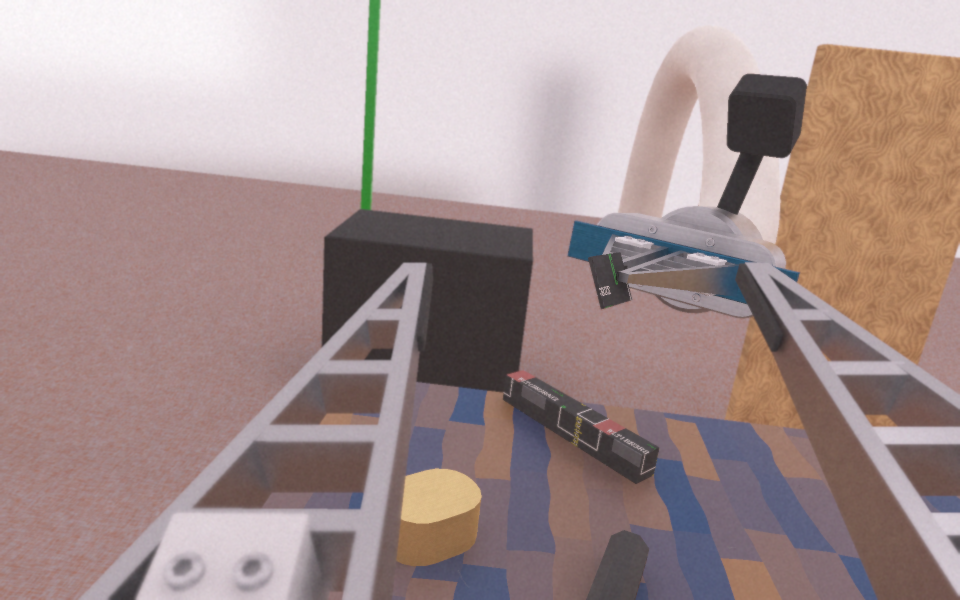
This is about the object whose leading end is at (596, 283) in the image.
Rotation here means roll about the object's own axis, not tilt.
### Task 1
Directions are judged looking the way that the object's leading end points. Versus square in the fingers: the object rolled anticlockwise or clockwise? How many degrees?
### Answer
clockwise, 28°

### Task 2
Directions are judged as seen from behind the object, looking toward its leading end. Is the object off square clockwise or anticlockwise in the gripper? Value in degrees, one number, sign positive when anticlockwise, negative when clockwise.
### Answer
-28

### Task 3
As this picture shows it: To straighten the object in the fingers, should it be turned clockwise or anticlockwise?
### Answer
clockwise

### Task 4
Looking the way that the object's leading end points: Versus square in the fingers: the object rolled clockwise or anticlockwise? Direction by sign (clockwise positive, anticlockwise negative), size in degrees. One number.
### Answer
28

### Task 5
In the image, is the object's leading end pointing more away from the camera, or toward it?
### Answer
toward
